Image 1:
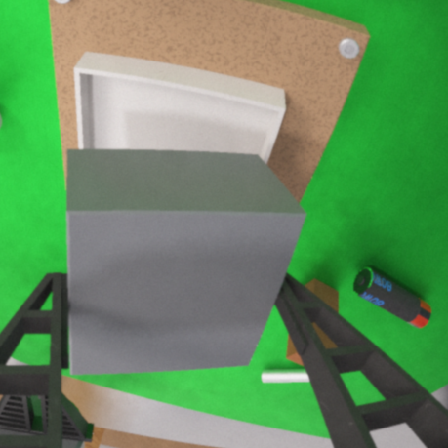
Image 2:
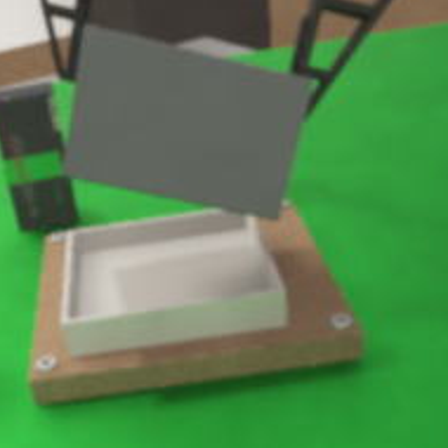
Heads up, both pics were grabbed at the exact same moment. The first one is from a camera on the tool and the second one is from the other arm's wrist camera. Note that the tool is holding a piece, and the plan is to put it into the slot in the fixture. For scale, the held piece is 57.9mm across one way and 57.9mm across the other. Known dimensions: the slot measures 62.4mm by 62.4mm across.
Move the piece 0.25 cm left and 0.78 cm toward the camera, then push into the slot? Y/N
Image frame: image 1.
No. Tilt the piece's tail end 18 degrees left and 20 degrees away from the camera, pivoting on its leading end. Then make that move, and push it straight in.
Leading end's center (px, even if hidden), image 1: x=157, y=230
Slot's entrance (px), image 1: x=168, y=163
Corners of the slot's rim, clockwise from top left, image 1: x=79, y=72, x=279, y=111, x=234, y=238, x=85, y=204
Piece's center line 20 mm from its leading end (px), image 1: x=168, y=269
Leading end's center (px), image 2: x=163, y=193
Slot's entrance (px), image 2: x=164, y=258
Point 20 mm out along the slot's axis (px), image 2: x=156, y=198
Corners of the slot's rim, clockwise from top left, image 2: x=72, y=232, x=245, y=207, x=279, y=289, x=66, y=320
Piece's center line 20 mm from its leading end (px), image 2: x=177, y=121
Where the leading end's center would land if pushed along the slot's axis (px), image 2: x=172, y=268
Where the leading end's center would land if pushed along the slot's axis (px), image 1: x=170, y=180
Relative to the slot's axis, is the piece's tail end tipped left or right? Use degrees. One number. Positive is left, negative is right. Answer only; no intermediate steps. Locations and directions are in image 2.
-19
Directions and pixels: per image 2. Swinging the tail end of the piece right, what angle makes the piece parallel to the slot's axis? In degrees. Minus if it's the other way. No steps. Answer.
-19
